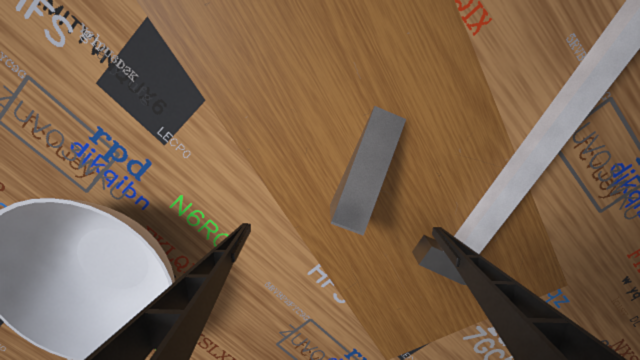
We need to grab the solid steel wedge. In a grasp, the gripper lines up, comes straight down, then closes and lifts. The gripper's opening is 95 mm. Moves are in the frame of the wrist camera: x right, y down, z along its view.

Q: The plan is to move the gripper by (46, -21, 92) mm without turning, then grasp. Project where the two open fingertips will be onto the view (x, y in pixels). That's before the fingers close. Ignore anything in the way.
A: (331, 183) and (443, 185)

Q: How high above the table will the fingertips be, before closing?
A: 14 mm

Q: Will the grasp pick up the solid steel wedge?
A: Yes.

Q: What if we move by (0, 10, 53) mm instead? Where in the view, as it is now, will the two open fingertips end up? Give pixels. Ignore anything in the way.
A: (269, 228) and (402, 231)

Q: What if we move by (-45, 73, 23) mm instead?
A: (186, 340) and (342, 344)

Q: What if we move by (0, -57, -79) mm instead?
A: (174, 51) and (559, 56)

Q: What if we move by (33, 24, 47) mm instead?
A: (315, 249) and (453, 252)
